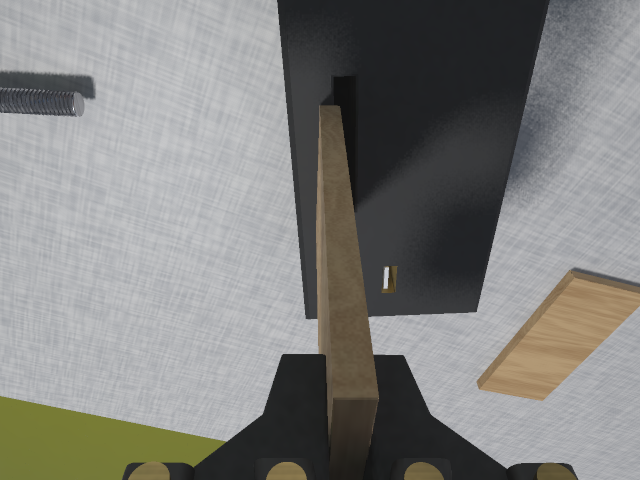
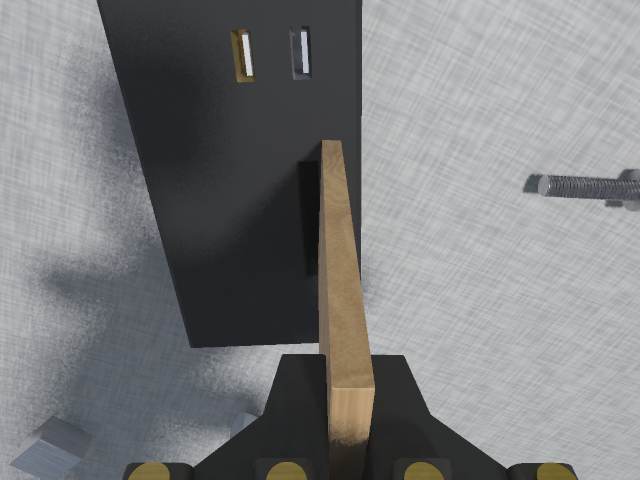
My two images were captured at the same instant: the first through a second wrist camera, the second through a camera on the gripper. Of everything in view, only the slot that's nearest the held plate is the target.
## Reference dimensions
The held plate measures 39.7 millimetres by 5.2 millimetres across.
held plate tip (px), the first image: (326, 173)
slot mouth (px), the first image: (345, 150)
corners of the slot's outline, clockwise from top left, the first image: (333, 77), (356, 76), (355, 210), (336, 211)
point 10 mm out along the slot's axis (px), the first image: (347, 168)
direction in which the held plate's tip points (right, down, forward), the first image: [-0.02, -0.62, 0.79]
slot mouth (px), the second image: (311, 223)
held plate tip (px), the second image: (328, 204)
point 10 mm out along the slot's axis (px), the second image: (311, 241)
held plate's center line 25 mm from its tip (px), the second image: (331, 250)
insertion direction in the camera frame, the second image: [-0.01, -0.54, 0.84]
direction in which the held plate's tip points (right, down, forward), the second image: [-0.01, -0.53, 0.85]
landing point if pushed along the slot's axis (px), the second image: (328, 204)
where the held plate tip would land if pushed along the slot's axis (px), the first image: (326, 172)

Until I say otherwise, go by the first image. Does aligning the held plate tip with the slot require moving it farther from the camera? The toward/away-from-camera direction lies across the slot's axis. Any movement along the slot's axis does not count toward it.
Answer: no

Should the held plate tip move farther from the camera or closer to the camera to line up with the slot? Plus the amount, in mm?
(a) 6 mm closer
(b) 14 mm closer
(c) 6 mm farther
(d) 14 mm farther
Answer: a

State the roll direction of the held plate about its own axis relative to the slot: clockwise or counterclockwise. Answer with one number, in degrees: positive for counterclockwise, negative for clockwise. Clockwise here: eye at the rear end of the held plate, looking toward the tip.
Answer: -4

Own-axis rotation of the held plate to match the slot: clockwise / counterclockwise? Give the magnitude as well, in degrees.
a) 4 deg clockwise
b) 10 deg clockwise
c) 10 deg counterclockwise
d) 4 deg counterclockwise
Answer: d

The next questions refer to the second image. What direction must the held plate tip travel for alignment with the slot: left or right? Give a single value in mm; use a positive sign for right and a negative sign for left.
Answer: -5

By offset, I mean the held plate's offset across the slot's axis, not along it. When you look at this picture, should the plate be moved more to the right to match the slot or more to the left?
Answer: left

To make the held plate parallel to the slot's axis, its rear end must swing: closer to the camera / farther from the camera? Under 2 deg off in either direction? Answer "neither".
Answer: neither
